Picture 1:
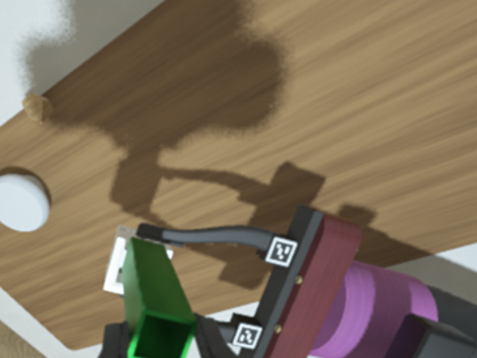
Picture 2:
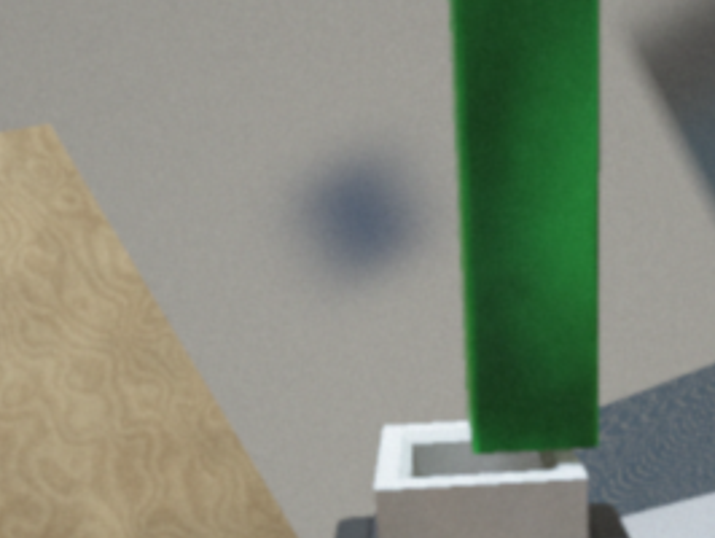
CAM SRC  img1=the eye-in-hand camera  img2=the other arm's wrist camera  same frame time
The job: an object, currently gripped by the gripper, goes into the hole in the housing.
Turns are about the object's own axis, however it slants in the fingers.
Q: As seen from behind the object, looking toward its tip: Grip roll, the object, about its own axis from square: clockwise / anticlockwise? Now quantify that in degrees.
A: Clockwise, 19.5 degrees
